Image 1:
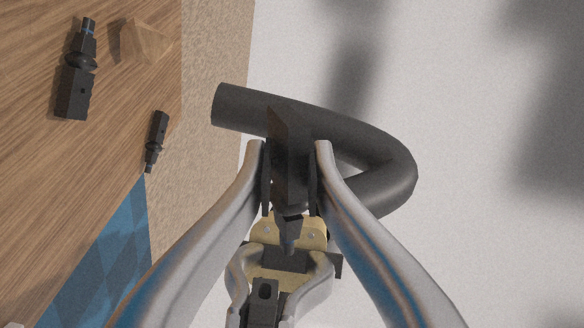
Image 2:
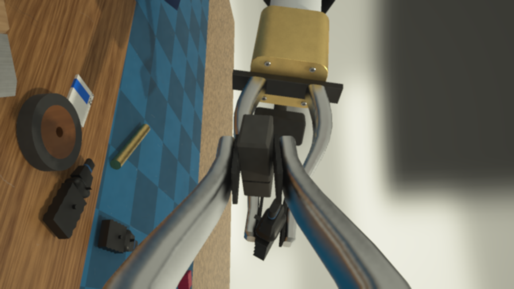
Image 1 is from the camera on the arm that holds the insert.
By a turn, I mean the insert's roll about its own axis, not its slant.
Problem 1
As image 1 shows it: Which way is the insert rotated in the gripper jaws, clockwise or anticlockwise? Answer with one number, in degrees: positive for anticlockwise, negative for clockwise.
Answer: 21
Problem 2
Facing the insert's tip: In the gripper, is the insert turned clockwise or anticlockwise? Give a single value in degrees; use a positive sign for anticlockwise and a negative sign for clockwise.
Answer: -21
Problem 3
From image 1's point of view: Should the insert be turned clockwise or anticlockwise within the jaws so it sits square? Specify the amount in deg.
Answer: 21° clockwise
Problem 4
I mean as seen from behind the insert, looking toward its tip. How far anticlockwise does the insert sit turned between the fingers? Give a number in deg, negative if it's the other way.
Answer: 21
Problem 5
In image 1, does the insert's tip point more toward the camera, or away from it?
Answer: away
